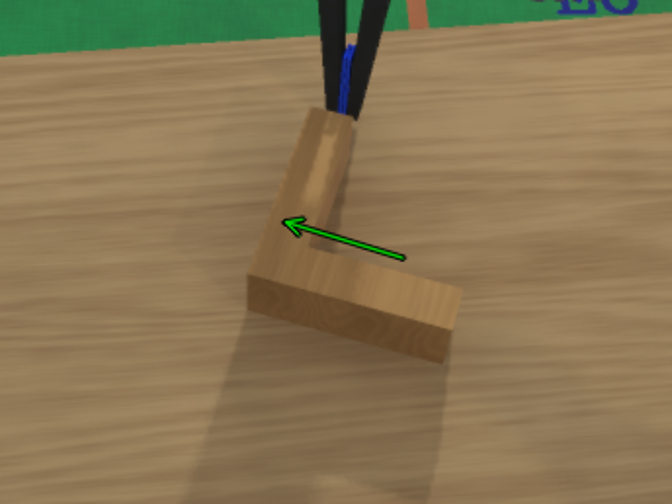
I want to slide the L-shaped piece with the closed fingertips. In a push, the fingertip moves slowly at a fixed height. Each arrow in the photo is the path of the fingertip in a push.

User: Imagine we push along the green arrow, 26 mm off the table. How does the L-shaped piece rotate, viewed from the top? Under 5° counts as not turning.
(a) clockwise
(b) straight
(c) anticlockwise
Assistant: b
